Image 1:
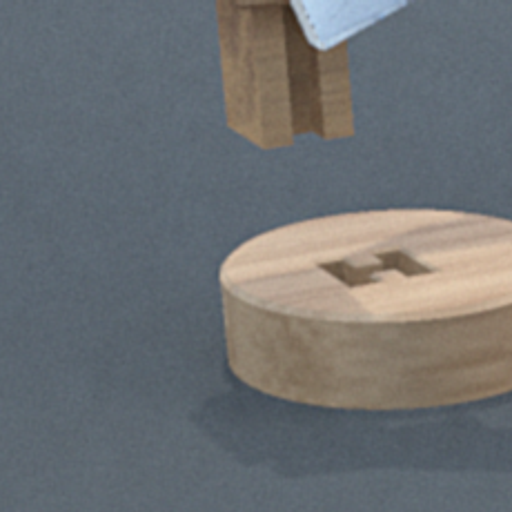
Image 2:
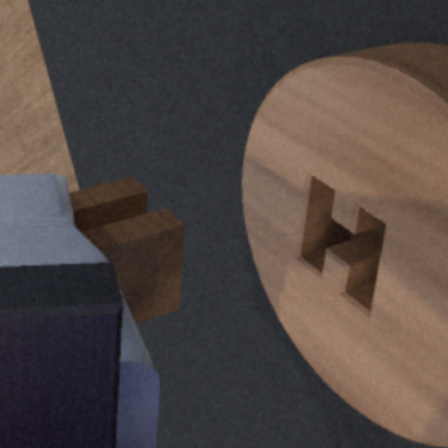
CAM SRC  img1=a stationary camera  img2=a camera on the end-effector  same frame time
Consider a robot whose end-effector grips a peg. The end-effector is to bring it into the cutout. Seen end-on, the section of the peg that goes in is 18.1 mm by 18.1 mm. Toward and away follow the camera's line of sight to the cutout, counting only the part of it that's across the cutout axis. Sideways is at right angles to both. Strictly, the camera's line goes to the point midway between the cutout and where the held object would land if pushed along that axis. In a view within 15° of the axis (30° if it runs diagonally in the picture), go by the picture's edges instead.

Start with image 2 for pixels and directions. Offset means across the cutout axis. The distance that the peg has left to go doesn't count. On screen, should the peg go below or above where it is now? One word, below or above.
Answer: below

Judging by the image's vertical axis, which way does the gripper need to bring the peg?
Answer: Down

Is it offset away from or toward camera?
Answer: Away
